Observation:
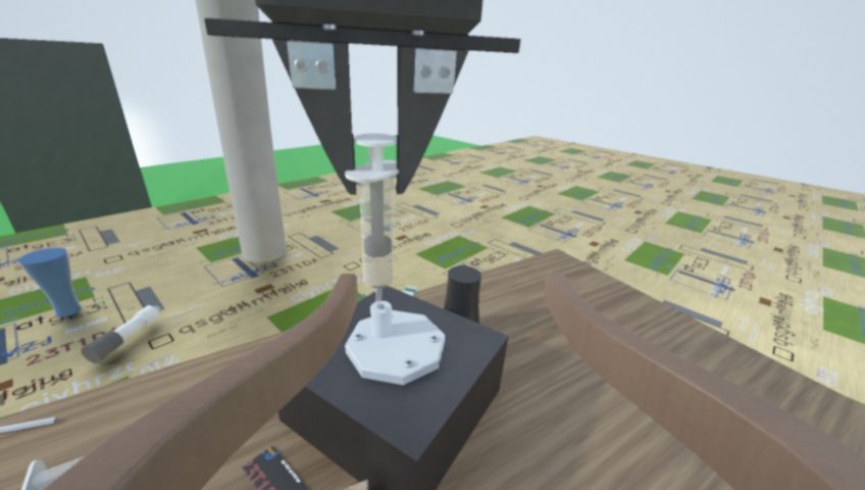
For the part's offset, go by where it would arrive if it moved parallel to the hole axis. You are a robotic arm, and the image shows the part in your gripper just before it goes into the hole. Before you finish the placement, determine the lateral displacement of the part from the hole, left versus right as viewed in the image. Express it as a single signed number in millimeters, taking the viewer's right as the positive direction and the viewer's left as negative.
-1.3 mm

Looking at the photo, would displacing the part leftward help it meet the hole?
No

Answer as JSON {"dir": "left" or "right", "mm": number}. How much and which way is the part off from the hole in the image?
{"dir": "left", "mm": 1.3}

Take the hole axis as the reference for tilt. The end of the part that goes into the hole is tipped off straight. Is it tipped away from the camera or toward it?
away

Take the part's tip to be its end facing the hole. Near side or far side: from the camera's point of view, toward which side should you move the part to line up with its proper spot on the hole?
Far side

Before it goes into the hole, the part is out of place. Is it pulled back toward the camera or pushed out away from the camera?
Pulled back

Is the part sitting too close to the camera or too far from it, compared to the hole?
Too close
